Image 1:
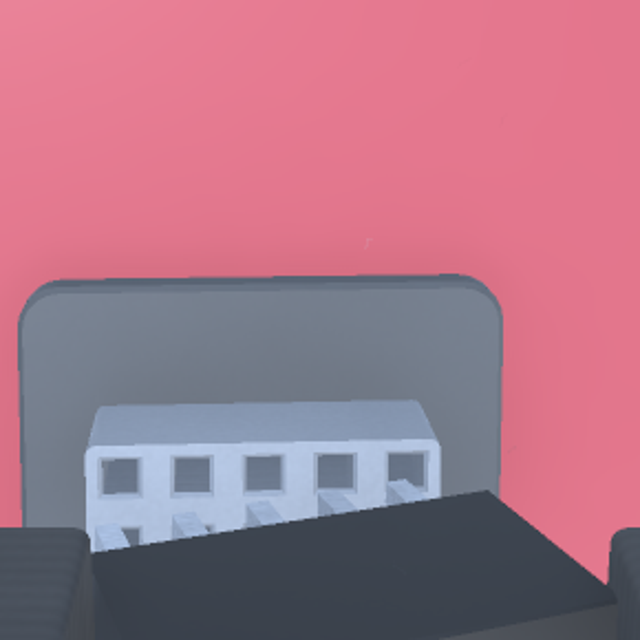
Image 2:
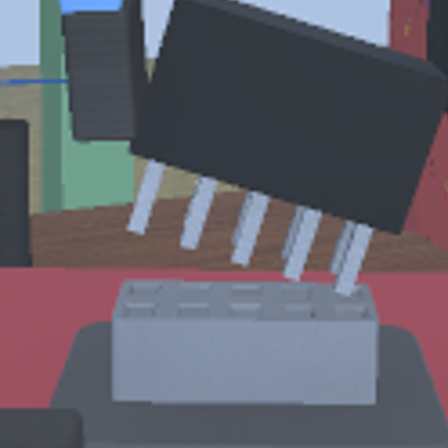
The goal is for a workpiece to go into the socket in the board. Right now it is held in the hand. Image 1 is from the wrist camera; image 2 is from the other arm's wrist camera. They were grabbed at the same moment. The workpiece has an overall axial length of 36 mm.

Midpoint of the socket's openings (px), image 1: (264, 509)
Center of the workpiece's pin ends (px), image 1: (257, 548)
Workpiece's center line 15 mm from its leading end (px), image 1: (307, 618)
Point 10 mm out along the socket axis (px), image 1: (268, 550)
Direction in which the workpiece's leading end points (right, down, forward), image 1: [-0.34, -0.11, 0.93]
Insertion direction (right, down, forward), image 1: [-0.06, -0.11, 0.99]
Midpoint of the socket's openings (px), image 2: (245, 300)
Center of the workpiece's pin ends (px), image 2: (239, 251)
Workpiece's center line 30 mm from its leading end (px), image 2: (300, 66)
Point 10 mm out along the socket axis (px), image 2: (246, 237)
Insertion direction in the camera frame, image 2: [-0.02, 0.99, 0.16]
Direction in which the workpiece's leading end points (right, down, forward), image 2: [-0.30, 0.94, 0.15]
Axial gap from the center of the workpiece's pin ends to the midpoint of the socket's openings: 8.1 mm
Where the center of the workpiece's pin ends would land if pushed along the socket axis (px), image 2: (238, 301)
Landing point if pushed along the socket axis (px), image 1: (254, 515)

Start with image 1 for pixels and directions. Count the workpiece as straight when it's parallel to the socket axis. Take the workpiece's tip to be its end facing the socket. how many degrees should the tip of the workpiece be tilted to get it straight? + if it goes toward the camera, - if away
-2°

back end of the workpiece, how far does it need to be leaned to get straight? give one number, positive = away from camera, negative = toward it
-2°

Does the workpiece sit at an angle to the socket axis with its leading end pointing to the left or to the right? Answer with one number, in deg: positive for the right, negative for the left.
-17

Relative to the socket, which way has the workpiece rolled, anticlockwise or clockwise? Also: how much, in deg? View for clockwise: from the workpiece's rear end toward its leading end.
0°

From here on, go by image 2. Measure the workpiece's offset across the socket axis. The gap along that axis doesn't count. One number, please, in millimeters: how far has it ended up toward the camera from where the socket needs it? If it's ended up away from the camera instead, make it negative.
+0.7 mm

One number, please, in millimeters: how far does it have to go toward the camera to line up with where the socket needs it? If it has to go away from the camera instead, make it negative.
-0.7 mm
